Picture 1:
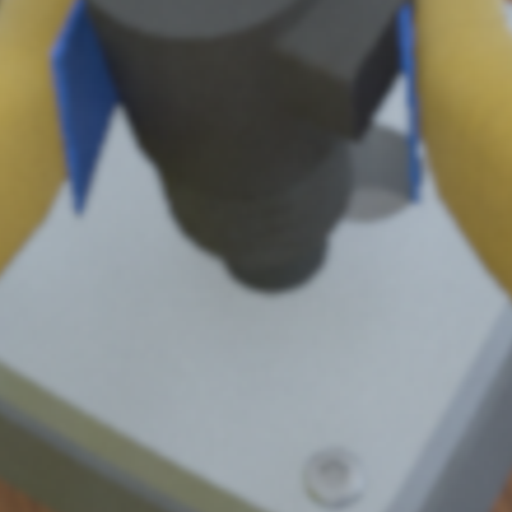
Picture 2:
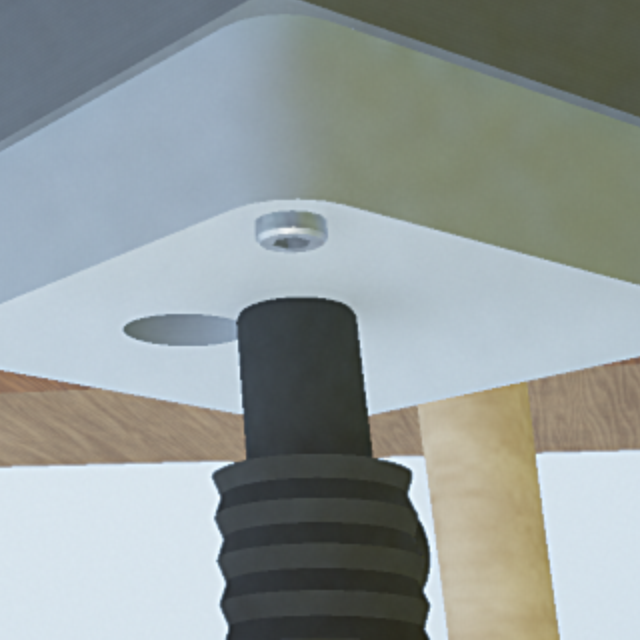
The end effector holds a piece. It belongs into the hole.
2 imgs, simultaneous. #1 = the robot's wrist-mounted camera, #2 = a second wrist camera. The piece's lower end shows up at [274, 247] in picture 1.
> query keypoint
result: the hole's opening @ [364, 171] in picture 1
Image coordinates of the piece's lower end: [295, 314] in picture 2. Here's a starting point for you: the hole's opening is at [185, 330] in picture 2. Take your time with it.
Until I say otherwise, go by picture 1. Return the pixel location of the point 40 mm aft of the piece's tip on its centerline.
[223, 33]
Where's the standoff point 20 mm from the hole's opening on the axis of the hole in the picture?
[355, 63]
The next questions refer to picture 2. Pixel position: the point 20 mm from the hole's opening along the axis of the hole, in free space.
[193, 547]
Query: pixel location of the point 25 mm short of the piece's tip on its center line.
[323, 606]
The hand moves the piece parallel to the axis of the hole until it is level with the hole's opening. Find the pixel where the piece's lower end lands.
[295, 310]
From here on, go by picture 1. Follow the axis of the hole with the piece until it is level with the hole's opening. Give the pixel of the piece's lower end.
[274, 249]
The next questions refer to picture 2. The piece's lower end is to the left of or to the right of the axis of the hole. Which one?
Right
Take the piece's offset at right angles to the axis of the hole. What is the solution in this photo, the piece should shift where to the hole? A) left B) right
A
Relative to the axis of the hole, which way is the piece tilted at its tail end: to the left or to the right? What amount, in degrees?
Right, 1°
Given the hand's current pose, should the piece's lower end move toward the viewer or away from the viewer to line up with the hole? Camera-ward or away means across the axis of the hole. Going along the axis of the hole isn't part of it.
Away
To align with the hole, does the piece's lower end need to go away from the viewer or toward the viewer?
Away
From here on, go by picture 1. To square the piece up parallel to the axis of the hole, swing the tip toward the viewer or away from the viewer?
Toward
